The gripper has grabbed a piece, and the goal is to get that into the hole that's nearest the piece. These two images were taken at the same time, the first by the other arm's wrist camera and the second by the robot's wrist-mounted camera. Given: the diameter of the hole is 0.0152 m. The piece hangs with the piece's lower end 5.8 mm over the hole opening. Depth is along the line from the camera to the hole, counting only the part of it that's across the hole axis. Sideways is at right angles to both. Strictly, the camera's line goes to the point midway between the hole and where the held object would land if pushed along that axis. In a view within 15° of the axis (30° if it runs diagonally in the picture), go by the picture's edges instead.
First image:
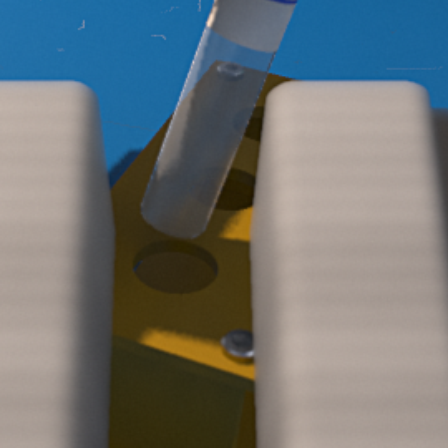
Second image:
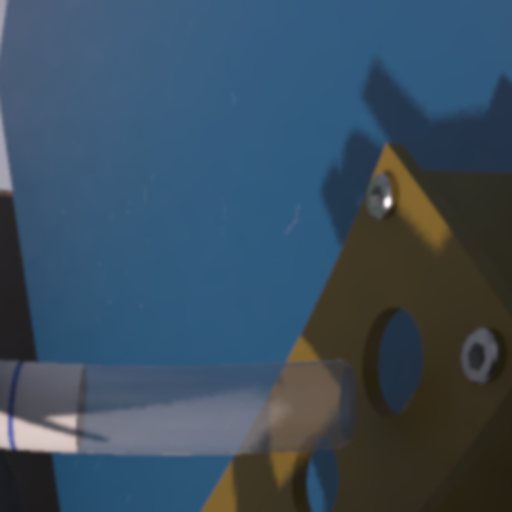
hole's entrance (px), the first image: (175, 266)
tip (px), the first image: (171, 221)
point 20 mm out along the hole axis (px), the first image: (183, 171)
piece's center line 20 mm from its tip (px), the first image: (210, 120)
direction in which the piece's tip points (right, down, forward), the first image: [-0.33, 0.81, 0.48]
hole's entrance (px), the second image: (390, 362)
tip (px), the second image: (347, 403)
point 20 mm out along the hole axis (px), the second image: (256, 366)
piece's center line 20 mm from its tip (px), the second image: (196, 410)
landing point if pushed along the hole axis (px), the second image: (384, 400)
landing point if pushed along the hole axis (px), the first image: (169, 247)
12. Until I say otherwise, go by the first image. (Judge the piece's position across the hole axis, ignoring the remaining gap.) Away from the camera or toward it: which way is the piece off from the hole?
away
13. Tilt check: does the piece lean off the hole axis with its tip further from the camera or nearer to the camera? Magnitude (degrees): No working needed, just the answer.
nearer, 11°
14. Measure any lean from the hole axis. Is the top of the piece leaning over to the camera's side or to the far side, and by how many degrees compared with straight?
To the far side, 11 degrees.
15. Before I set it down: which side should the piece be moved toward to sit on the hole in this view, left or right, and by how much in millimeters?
Right, 1.4 millimeters
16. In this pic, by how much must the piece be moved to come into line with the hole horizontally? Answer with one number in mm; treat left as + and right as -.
-1.4 mm
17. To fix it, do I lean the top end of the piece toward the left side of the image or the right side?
Left side
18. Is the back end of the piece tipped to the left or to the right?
right
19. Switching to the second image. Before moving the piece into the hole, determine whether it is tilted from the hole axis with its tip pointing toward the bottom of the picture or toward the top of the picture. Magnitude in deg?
up, 2°
